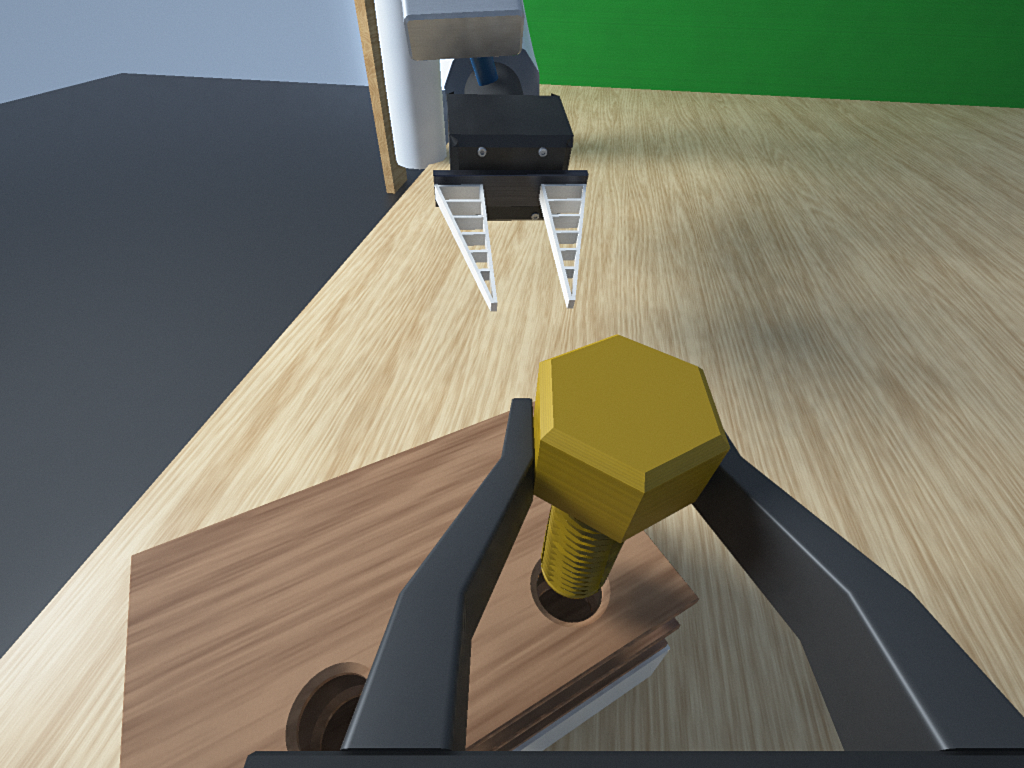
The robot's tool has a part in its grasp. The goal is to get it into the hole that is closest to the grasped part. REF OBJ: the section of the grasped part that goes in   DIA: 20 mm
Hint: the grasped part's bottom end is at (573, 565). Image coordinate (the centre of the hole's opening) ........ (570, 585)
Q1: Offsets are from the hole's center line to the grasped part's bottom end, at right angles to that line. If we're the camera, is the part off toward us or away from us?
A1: away from us
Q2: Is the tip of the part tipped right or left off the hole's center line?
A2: left
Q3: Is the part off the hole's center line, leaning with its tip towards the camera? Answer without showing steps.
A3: no
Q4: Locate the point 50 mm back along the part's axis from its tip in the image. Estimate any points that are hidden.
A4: (603, 474)
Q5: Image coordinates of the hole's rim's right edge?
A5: (603, 595)
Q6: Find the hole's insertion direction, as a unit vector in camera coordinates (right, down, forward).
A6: [-0.01, 0.73, 0.69]
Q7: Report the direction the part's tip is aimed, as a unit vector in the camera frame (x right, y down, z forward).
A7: [-0.03, 0.68, 0.74]
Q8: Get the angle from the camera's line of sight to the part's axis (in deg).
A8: 23.0 deg
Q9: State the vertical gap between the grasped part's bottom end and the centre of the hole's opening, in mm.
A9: 10.5 mm
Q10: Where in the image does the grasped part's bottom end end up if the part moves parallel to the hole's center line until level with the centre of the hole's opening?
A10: (569, 581)
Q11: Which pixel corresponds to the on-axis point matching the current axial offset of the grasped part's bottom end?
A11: (573, 569)
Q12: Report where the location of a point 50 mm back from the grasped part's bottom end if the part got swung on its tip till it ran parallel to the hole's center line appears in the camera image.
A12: (596, 460)
